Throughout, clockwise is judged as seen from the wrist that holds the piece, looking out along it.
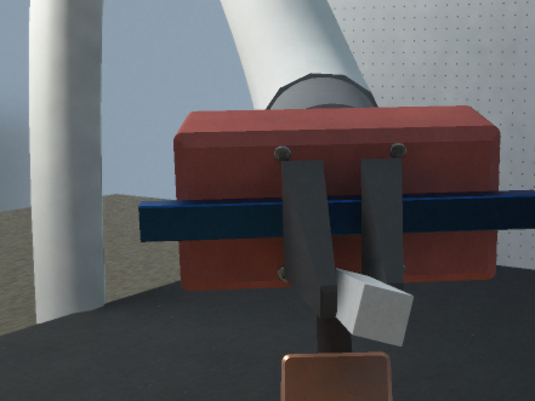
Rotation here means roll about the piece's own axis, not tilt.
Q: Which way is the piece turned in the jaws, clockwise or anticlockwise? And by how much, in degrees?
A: Anticlockwise, 16 degrees

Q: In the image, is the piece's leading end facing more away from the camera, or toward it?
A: Toward
